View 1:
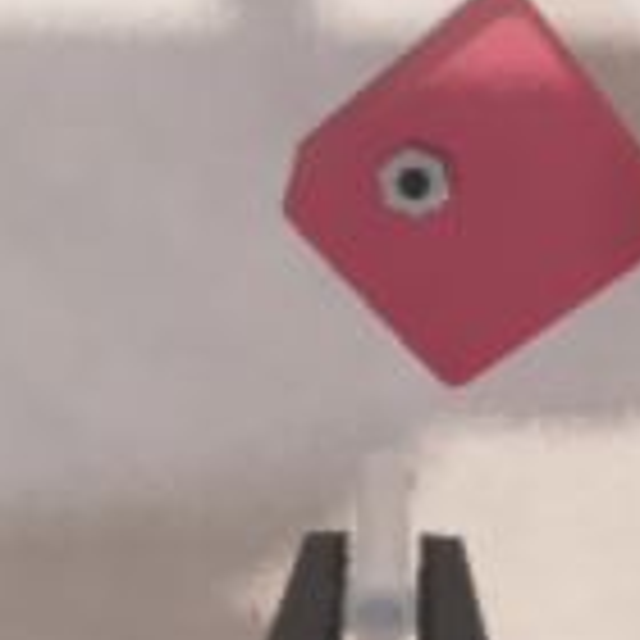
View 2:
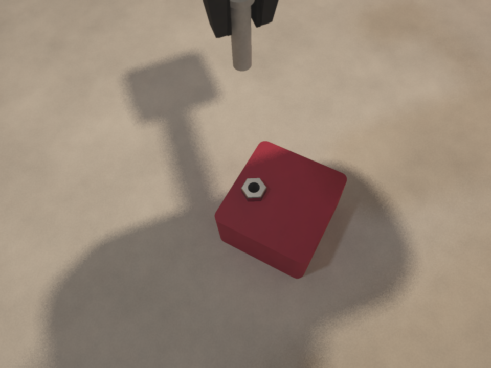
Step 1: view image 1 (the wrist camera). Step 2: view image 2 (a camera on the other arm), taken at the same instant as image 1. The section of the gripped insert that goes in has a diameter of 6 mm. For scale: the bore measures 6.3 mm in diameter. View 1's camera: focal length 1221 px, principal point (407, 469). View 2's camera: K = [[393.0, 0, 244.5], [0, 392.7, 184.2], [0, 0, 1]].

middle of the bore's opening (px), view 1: (413, 183)
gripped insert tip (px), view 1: (384, 470)
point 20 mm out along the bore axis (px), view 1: (412, 229)
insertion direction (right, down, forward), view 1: [0.02, -0.57, 0.82]
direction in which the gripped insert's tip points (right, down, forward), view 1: [0.00, -0.58, 0.82]
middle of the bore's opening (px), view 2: (253, 187)
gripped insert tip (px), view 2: (242, 64)
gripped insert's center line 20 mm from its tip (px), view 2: (240, 10)
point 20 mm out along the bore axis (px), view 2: (252, 167)
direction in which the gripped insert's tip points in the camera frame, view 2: [0.03, 0.47, 0.88]
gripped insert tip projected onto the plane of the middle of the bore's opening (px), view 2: (250, 191)
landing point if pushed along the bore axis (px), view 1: (400, 190)

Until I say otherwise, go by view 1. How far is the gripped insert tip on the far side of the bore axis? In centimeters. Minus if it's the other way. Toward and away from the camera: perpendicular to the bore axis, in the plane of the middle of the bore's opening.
0.14

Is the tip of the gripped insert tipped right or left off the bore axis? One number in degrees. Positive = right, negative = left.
-1
